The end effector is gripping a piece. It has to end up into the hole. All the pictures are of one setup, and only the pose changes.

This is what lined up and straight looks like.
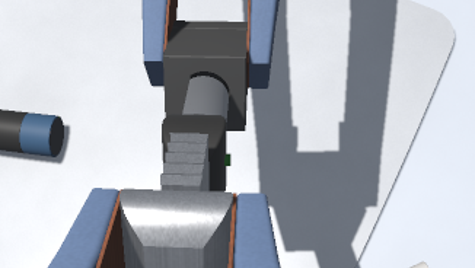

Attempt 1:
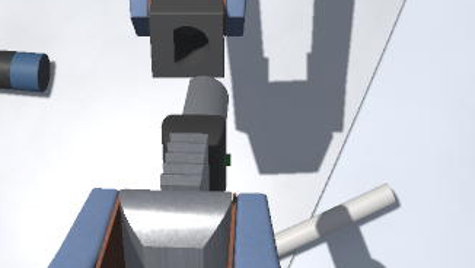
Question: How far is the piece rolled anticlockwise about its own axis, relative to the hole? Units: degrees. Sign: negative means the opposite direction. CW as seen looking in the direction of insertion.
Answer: 0

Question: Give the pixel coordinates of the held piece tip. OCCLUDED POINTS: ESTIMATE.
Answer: [204, 97]

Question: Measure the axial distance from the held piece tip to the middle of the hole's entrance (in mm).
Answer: 29 mm

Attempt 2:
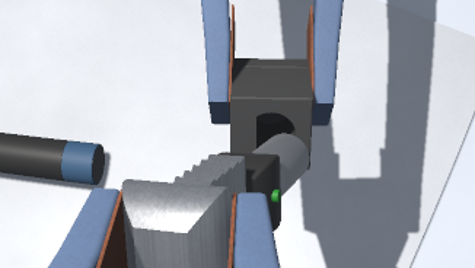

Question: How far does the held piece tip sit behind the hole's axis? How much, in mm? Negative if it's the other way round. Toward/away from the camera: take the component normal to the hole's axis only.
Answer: 4

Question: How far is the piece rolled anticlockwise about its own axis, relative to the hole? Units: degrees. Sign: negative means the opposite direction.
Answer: 5

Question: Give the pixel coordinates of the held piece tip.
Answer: [286, 156]

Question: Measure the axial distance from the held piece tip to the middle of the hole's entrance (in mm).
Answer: 5 mm

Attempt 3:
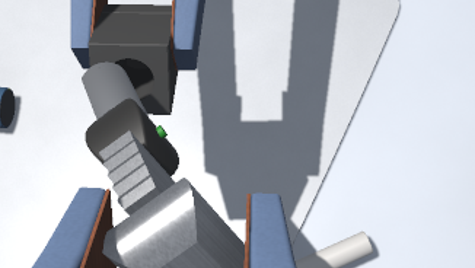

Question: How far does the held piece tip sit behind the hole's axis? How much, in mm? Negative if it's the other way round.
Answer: -3

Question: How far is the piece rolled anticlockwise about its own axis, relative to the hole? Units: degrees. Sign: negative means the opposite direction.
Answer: 31

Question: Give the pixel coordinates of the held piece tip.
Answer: [103, 83]

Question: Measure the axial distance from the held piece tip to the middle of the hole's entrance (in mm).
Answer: 12 mm

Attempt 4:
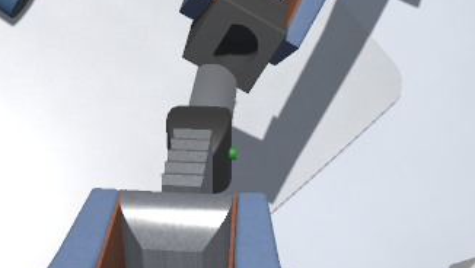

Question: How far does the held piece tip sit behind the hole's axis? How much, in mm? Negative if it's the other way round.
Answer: 5

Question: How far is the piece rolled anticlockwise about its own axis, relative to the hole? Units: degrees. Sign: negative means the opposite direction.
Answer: 30

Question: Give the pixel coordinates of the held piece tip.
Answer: [212, 85]

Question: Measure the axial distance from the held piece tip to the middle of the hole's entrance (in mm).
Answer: 18 mm

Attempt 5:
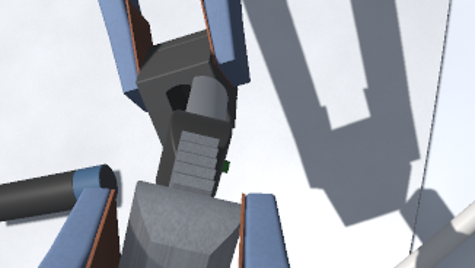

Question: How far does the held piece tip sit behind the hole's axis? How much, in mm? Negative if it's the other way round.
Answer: -9

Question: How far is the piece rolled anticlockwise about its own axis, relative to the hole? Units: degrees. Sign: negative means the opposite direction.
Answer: -32

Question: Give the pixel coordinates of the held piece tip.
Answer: [203, 97]

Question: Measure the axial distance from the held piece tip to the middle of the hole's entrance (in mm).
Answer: 10 mm

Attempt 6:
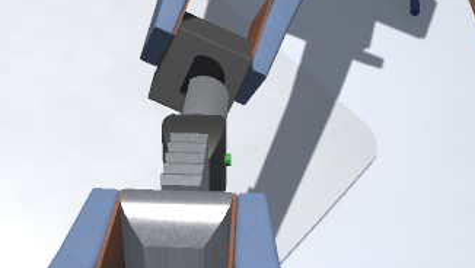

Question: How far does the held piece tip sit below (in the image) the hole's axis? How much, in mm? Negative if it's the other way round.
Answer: 4

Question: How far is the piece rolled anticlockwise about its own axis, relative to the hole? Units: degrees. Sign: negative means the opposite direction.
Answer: 25

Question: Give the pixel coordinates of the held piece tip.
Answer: [204, 97]

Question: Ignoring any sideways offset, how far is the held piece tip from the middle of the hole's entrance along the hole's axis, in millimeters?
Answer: Can't tell exactly from nearly end-on: roughly 0 to 17 mm. A side view would help.

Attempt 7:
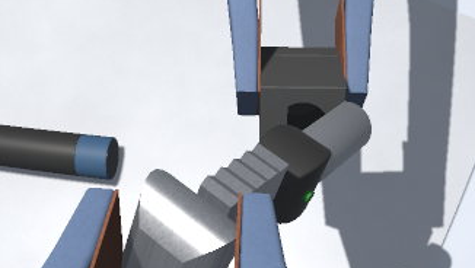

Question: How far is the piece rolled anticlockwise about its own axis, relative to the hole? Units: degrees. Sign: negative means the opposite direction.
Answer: -20

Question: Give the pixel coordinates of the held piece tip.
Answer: [349, 124]

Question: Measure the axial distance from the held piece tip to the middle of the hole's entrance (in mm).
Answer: 3 mm
